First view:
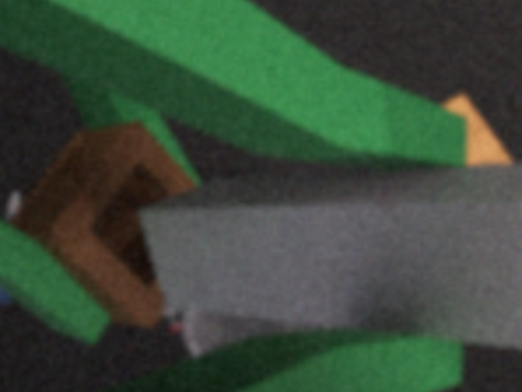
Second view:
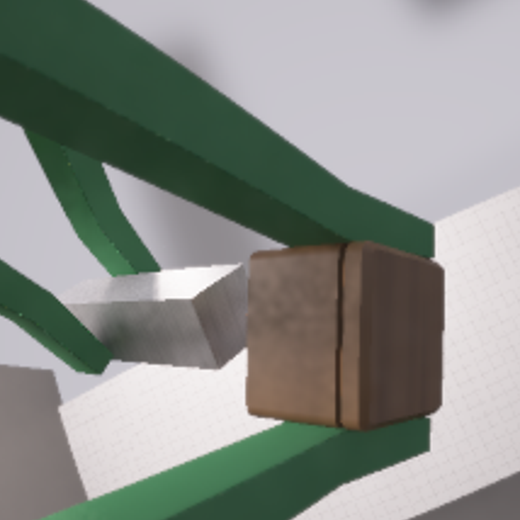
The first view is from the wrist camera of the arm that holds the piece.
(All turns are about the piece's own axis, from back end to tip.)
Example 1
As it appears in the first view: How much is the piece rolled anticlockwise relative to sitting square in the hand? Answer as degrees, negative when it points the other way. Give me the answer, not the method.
21
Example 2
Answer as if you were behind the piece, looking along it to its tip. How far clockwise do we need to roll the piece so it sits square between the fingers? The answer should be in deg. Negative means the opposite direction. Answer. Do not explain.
21
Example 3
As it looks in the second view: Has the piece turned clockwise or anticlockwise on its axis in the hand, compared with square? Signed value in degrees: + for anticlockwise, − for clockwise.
-21
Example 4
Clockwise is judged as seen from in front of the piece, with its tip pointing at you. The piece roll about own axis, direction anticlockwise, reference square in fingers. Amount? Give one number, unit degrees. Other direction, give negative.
-21
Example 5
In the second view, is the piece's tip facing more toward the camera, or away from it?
Toward
